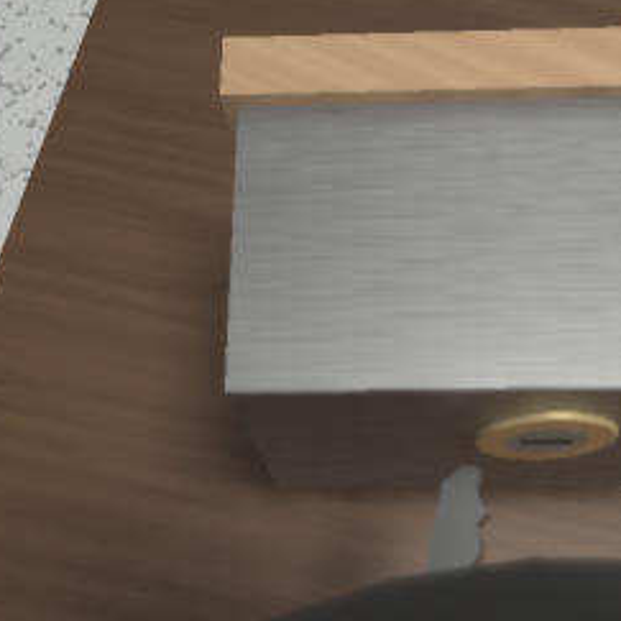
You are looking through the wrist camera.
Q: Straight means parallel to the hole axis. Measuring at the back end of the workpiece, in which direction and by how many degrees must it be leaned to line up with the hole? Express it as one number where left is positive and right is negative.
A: -10°
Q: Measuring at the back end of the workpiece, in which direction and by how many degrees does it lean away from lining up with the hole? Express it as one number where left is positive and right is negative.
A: +10°
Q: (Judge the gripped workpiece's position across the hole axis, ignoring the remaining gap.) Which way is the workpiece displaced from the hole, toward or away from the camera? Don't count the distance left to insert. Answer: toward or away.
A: toward
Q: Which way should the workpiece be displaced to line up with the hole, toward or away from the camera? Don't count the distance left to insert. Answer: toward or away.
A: away
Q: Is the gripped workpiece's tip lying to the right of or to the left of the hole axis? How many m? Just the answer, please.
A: 0.0123 m left
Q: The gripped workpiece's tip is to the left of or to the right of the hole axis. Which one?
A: left
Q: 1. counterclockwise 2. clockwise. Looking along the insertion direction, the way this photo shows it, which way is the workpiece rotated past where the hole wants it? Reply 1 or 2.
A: 1
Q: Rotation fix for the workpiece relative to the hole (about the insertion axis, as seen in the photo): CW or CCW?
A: CW
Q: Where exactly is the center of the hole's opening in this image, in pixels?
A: [545, 441]
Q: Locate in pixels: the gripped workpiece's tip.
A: [472, 469]
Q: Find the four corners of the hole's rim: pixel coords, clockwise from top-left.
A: [520, 439], [573, 438], [569, 444], [517, 444]
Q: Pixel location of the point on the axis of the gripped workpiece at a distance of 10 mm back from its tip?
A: [462, 527]
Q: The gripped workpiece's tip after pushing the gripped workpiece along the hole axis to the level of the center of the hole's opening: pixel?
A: [470, 430]
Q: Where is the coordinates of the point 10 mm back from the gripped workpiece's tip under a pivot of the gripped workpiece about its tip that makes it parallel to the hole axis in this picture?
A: [474, 529]
